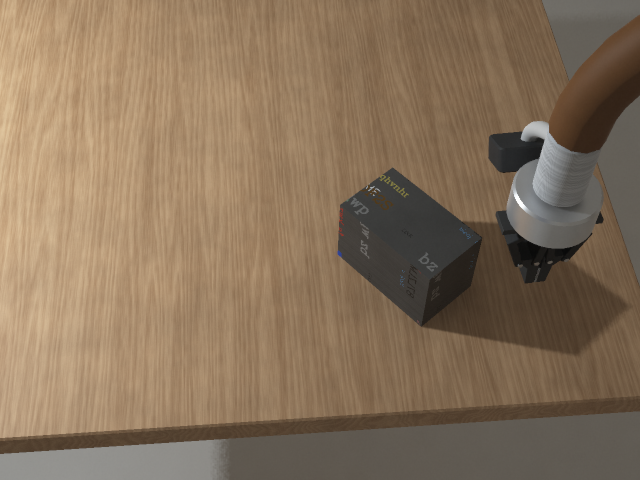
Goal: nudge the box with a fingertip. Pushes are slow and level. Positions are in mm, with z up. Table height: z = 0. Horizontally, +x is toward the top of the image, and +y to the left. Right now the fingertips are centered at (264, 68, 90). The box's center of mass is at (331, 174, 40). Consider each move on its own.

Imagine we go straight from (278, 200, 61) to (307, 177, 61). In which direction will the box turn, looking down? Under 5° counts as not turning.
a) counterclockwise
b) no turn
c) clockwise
a

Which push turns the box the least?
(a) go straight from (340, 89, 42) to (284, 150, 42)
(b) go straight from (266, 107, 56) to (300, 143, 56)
(b)

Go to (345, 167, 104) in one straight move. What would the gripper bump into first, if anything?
Nothing
